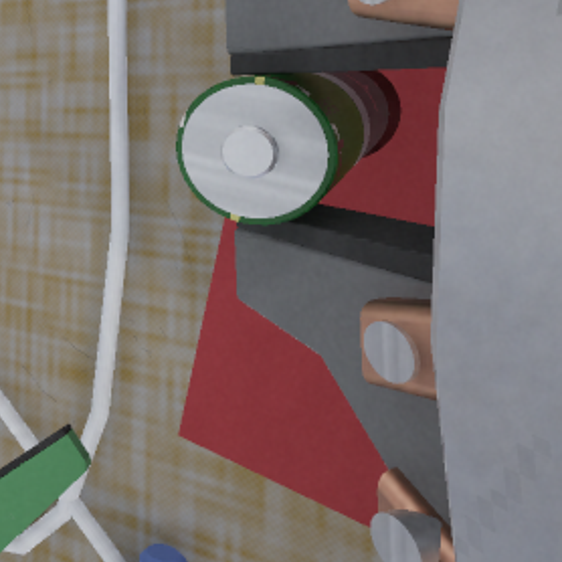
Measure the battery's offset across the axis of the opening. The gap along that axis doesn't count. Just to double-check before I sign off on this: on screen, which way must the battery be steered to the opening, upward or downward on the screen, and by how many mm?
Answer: Upward, 0.6 mm
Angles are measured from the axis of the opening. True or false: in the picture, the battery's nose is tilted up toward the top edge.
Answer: True
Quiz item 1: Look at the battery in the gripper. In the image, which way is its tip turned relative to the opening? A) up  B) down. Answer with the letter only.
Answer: A
